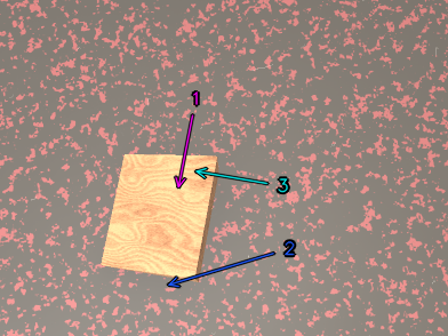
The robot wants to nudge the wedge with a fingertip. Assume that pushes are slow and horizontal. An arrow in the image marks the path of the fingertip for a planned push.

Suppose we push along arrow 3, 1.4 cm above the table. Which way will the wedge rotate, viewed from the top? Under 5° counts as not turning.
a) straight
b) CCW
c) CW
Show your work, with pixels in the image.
The push goes from (267, 183) to (196, 171).
In the image, it goes mostly left.
The center of mass is at (171, 216).
The push's line passes above the center of mass.
Pushing left, above the center of mass, turns it counterclockwise.
Answer: b
